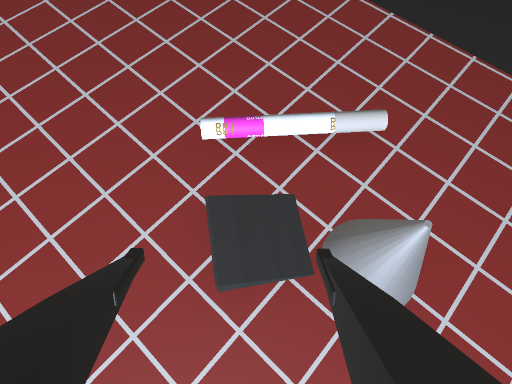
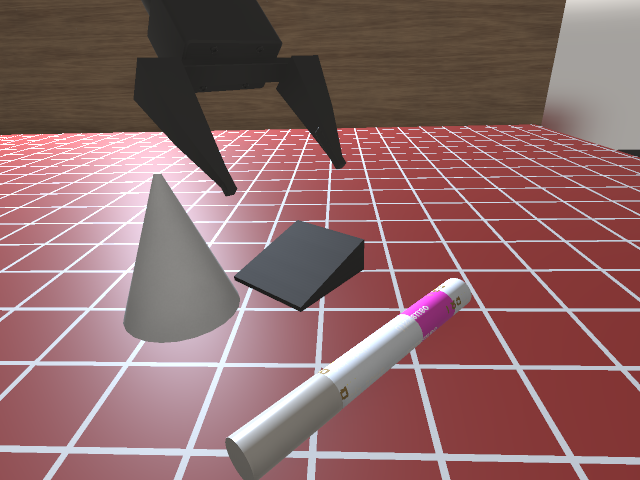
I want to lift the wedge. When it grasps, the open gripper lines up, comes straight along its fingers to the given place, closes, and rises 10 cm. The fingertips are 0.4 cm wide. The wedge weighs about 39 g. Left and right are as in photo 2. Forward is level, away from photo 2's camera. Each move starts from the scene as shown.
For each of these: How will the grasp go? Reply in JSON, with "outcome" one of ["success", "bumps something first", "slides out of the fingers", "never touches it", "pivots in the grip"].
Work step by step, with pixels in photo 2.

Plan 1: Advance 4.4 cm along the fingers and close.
Open fingertips: (270, 256) and (369, 220)
Their height above the table: 2.5 cm
Way in: clear.
Between the pads: nothing. They close 0.3 cm to the side of it.
Answer: {"outcome": "never touches it"}

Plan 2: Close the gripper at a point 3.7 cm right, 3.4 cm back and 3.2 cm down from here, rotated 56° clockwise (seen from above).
Open fingertips: (289, 239) and (422, 252)
Their height above the table: 2.3 cm
Way in: clear.
Between the pads: nothing. They close 0.4 cm to the side of it.
Answer: {"outcome": "never touches it"}
